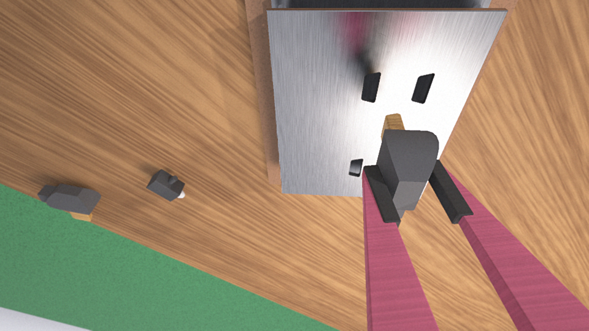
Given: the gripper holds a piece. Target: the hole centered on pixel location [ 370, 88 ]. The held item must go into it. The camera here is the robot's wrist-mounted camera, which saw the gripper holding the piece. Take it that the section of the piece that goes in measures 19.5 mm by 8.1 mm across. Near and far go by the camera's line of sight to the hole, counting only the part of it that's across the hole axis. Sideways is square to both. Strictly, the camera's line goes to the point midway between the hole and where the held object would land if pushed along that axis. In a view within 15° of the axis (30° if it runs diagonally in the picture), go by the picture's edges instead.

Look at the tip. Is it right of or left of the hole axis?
Right

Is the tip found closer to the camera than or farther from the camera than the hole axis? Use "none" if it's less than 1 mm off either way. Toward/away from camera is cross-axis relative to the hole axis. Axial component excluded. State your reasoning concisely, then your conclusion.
Tip at (389, 124), hole at (370, 88)
Gap along the axis ≈ 17.0 mm
Pushed straight in, it lands at (385, 107)
Its miss has a component of 22.4 px farther from the camera
Scale that way ≈ 1.39 px/mm
Offset = 22.4 / 1.39 = 16.1 mm
Final answer: Farther

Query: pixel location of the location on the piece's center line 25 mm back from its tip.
(396, 154)

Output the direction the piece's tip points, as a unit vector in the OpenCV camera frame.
[0.08, -0.72, 0.69]

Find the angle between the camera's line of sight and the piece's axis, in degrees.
39

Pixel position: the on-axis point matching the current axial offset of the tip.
(373, 104)

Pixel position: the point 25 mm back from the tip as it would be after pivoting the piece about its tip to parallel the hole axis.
(396, 154)

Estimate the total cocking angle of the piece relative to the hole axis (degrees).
0
